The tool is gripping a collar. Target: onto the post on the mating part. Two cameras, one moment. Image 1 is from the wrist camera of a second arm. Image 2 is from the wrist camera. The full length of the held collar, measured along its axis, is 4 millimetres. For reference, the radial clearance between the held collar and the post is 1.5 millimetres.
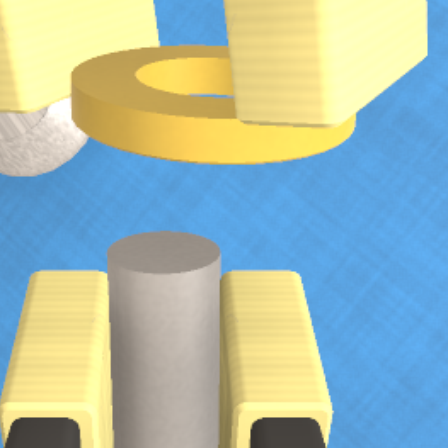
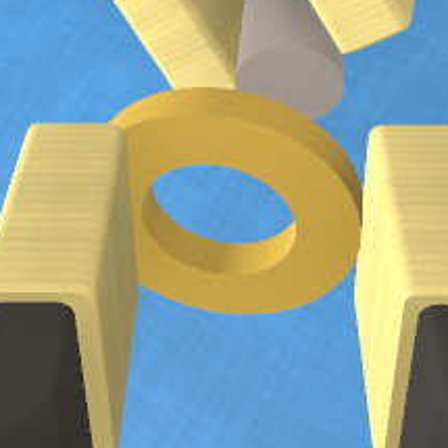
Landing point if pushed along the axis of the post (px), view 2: (237, 84)
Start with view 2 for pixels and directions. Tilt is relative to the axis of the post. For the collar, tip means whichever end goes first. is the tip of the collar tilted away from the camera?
yes
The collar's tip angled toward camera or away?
away
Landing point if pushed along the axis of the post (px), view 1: (210, 261)
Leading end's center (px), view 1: (211, 115)
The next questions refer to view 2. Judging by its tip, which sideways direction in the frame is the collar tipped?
Right
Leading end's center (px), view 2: (225, 192)
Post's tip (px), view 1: (163, 250)
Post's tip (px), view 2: (289, 86)
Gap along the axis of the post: 16.3 mm
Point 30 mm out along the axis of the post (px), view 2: (277, 311)
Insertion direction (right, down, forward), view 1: [0.01, 0.97, 0.26]
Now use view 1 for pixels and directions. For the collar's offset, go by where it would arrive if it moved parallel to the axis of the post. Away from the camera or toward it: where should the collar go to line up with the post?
Away from it
